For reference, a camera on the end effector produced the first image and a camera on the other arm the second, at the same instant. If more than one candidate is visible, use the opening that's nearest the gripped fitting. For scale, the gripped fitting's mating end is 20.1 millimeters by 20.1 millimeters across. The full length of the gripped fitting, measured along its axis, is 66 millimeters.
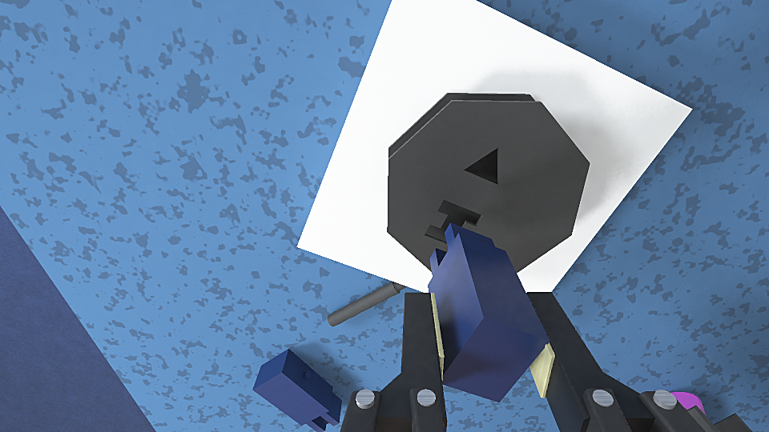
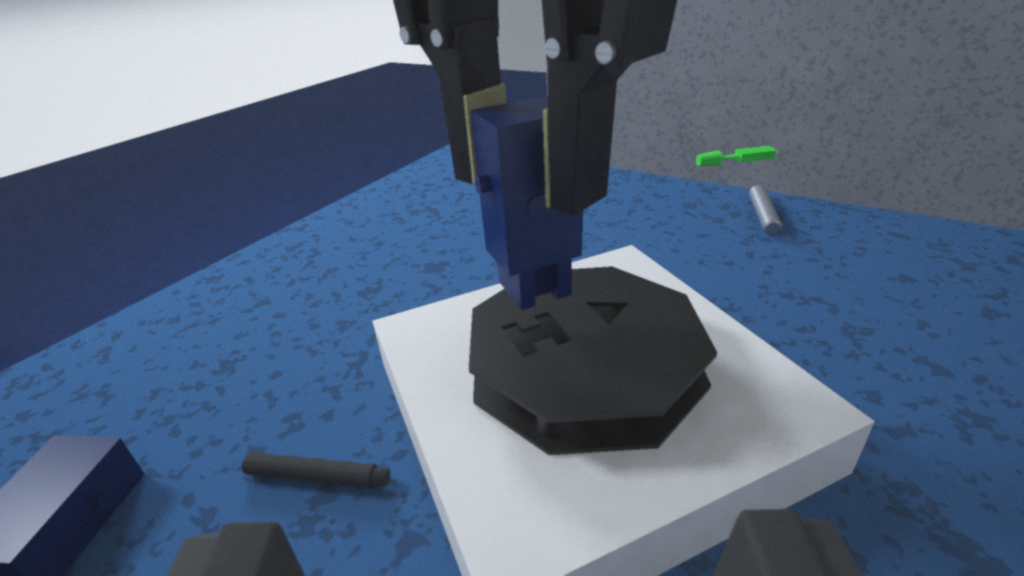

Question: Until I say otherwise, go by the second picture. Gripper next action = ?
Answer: It's lined up and straight, so slide it straight in.
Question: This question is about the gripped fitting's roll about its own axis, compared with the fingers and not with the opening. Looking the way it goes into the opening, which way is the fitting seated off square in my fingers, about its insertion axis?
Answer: Clockwise
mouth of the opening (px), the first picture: (453, 225)
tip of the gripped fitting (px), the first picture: (459, 247)
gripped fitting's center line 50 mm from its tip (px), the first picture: (481, 326)
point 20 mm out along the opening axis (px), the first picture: (459, 247)
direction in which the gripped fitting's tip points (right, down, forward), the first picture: [0.02, -0.46, 0.89]
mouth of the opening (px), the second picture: (536, 333)
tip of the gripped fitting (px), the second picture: (534, 290)
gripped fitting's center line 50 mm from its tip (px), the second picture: (528, 159)
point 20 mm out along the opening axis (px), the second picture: (534, 290)
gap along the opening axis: 20.4 mm
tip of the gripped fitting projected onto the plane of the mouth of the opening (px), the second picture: (536, 333)
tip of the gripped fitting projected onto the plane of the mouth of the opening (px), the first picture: (453, 225)
